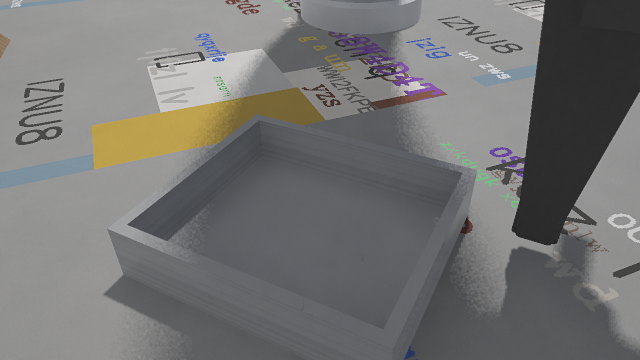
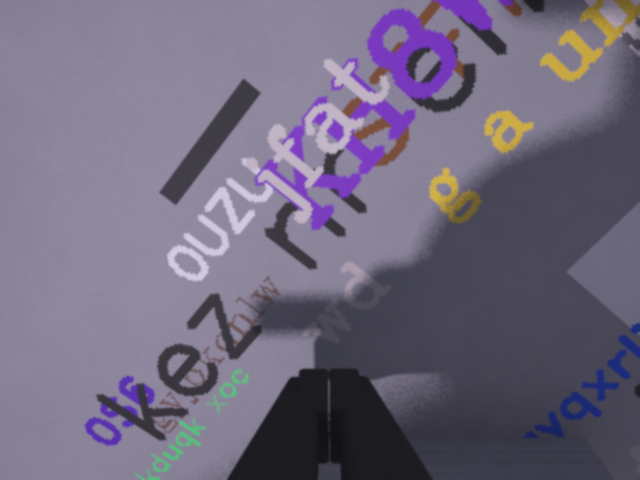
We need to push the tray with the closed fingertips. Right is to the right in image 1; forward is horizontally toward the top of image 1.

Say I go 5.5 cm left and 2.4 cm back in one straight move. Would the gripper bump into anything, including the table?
Yes
